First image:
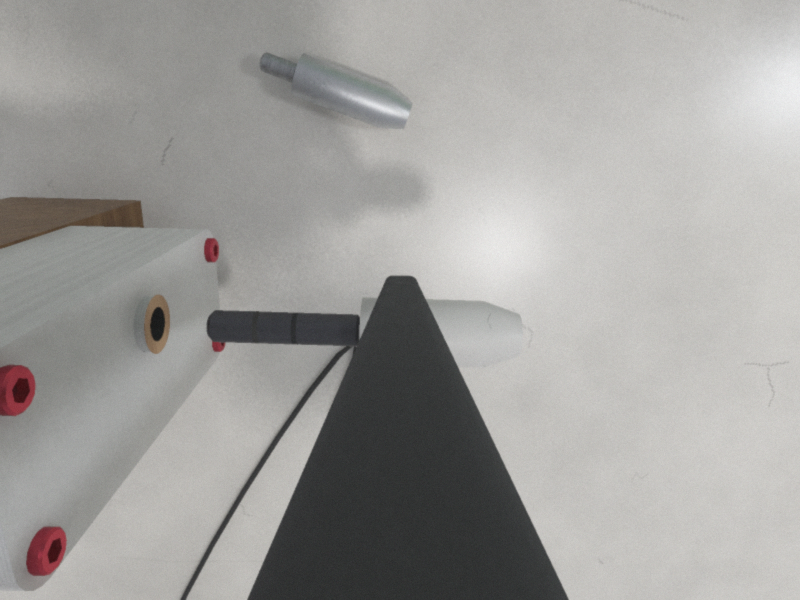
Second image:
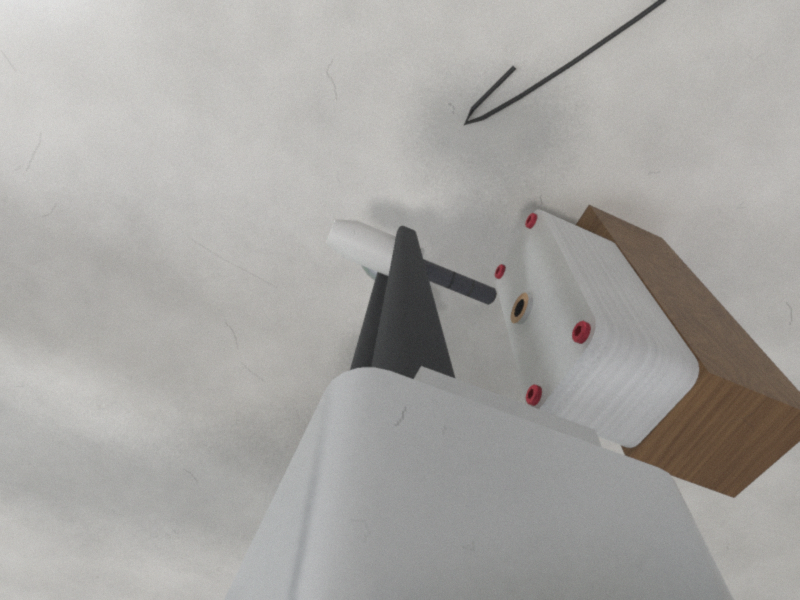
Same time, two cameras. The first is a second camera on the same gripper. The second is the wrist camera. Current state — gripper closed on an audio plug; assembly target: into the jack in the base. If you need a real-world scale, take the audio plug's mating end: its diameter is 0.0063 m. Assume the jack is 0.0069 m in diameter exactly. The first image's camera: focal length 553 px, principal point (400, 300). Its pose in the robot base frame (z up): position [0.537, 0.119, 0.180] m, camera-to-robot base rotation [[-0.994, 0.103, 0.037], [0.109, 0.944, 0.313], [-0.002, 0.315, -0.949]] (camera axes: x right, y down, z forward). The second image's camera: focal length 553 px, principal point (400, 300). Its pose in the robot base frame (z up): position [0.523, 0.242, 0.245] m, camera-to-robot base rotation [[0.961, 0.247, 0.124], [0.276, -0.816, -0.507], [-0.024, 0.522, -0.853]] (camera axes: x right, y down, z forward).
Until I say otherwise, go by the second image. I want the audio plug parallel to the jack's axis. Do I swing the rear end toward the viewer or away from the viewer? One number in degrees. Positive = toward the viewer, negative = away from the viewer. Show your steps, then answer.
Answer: If it were straight, the audio plug would be seen about 70° from end-on
It's seen about 70° from end-on
Its rear end leans 70 - 70 = 0°
So: 0
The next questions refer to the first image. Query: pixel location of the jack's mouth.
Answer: (157, 324)
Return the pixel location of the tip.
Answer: (210, 325)
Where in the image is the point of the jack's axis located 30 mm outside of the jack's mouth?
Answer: (309, 328)
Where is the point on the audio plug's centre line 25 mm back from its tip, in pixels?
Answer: (336, 329)
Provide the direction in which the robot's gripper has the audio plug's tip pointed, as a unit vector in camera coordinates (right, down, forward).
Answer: [-1.00, -0.03, 0.00]
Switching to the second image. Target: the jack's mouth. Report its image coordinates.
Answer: (519, 308)
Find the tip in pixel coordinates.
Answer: (493, 297)
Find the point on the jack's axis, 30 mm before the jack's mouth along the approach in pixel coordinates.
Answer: (443, 277)
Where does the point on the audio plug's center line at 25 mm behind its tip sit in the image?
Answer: (429, 271)
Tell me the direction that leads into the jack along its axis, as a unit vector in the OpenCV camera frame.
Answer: [0.91, 0.36, 0.19]
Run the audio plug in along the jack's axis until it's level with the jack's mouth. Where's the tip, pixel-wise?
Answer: (519, 307)
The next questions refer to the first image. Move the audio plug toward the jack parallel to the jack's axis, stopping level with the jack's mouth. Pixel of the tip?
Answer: (157, 324)
